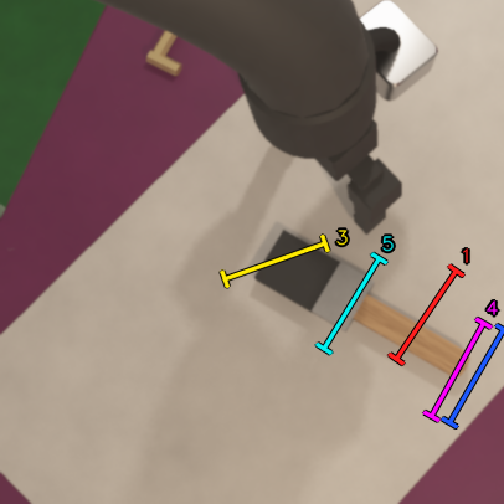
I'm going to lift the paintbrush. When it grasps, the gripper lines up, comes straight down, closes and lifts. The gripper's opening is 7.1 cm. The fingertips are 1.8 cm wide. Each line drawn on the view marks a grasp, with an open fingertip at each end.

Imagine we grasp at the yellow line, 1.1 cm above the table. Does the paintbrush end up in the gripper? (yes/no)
no
